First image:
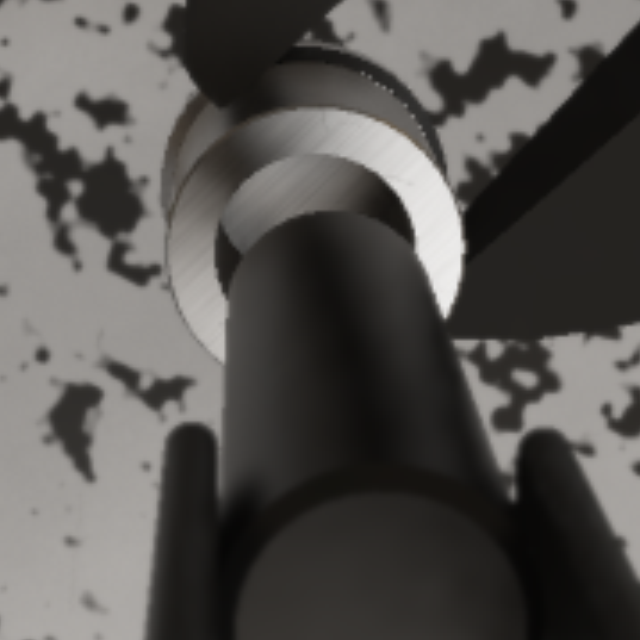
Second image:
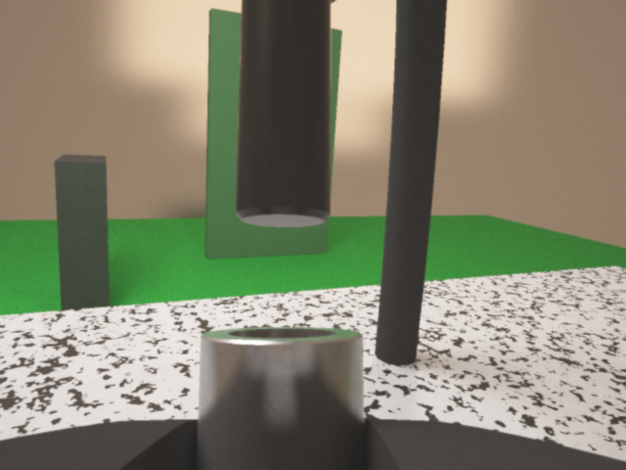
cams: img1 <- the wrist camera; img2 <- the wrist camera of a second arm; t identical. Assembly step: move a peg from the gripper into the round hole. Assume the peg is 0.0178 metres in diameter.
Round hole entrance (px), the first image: (315,253)
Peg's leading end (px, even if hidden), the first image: (330,308)
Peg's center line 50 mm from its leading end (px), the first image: (366,537)
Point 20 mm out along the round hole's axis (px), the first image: (325,310)
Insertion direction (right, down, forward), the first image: [-0.01, -0.17, 0.99]
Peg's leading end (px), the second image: (283,221)
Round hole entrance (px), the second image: (282,332)
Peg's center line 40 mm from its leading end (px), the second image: (286,22)
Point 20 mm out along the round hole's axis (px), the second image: (283,224)
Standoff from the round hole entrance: 20.5 mm
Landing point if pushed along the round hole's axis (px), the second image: (282,333)
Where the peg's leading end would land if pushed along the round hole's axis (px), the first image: (319,250)
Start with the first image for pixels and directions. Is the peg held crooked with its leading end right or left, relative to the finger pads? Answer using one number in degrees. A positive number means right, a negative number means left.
0
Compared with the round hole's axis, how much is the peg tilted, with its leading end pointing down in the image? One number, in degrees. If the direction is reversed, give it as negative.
0
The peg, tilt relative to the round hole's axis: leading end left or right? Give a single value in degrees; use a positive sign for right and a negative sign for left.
0
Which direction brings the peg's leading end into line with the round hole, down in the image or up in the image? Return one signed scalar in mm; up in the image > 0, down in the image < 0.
-0.3
